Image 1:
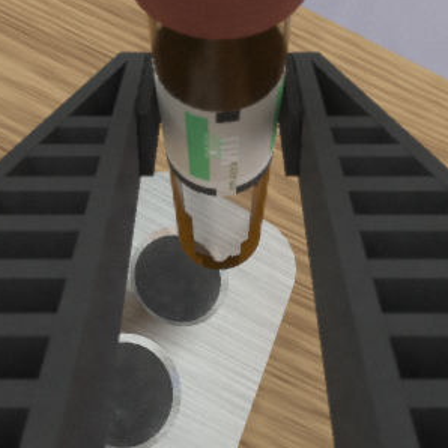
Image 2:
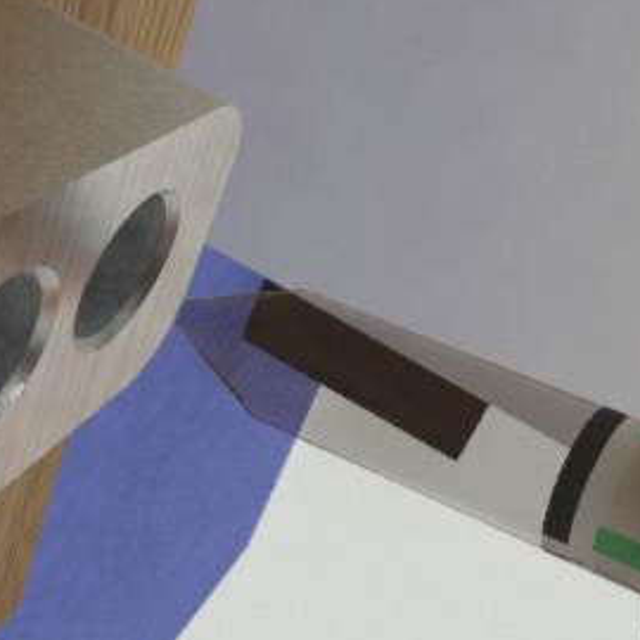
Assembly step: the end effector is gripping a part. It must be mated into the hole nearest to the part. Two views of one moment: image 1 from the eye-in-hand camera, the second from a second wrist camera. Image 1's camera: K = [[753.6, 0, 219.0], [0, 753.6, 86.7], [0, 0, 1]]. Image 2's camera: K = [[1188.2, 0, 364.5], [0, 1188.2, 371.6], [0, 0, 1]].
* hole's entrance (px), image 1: (180, 275)
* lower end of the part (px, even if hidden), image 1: (219, 251)
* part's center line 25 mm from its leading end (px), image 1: (219, 212)
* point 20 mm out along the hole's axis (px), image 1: (207, 240)
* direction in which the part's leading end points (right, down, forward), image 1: [0.00, 0.50, 0.87]
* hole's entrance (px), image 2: (128, 272)
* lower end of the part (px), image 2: (186, 313)
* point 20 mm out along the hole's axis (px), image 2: (267, 351)
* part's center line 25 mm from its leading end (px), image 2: (347, 382)
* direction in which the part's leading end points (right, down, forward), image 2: [-0.84, -0.35, 0.41]
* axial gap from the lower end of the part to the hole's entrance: 6.8 mm
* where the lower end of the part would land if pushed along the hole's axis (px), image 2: (142, 288)
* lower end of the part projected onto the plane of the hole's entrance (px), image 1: (210, 263)
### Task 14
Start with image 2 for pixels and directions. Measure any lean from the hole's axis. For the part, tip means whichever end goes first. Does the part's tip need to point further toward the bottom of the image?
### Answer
No
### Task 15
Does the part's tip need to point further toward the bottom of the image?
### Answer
No
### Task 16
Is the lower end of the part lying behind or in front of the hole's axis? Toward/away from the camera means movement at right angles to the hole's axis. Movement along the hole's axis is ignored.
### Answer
behind
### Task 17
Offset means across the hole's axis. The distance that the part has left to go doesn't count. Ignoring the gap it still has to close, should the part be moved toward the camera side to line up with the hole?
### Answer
Yes
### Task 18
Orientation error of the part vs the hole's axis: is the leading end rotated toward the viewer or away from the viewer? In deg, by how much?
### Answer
18° away
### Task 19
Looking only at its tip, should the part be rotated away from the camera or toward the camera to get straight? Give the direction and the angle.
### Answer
Toward the camera, 18°
